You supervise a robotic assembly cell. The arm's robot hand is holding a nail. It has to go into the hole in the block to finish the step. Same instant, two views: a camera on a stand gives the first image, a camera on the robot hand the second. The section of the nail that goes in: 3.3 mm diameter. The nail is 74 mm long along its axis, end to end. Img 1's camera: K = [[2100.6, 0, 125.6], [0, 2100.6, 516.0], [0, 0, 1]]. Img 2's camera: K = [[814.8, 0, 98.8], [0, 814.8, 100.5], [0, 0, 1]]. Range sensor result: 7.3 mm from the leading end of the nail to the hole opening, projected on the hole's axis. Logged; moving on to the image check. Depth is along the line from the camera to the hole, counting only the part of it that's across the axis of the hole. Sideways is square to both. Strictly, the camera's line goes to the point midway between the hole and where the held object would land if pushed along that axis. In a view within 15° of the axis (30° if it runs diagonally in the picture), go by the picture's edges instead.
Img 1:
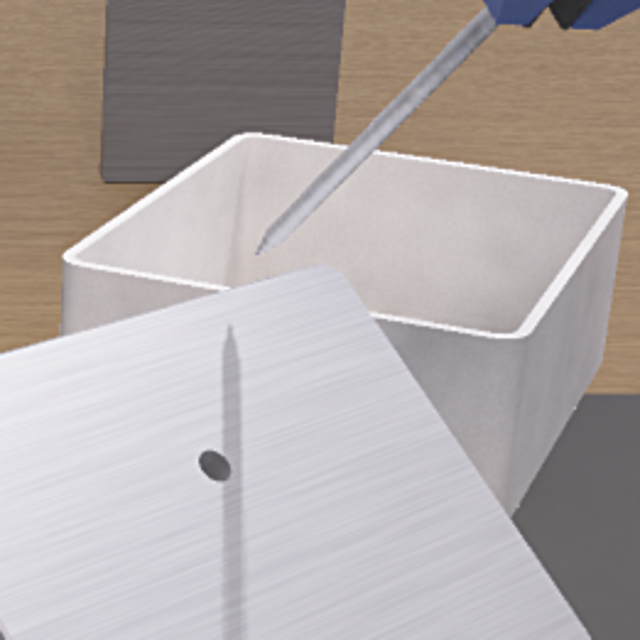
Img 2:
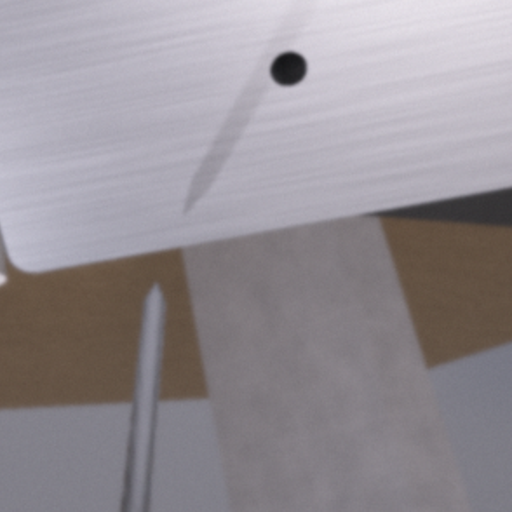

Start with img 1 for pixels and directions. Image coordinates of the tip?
x=256, y=254

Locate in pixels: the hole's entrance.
x=215, y=465

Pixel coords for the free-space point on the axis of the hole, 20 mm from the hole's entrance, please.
x=283, y=392

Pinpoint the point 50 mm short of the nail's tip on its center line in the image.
x=463, y=45

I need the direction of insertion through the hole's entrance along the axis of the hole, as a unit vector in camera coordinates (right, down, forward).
[-0.46, 0.50, 0.73]

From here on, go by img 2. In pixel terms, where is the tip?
x=156, y=284

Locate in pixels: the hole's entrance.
x=288, y=69

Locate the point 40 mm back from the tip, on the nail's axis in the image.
x=136, y=498

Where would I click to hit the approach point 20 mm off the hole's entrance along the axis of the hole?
x=322, y=126

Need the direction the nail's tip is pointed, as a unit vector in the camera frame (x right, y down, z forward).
[0.12, -0.40, 0.91]

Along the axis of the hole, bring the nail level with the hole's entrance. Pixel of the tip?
x=153, y=257

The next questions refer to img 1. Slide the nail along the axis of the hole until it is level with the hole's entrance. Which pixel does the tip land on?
x=233, y=281

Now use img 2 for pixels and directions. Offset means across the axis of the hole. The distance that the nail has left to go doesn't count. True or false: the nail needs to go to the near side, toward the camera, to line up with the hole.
True

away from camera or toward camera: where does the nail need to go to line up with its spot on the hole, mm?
toward camera, 26.2 mm

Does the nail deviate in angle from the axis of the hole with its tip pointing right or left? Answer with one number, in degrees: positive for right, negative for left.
+7

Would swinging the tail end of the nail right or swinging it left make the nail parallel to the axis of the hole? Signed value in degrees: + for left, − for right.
-7

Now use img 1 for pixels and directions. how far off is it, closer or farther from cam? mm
farther, 34.6 mm
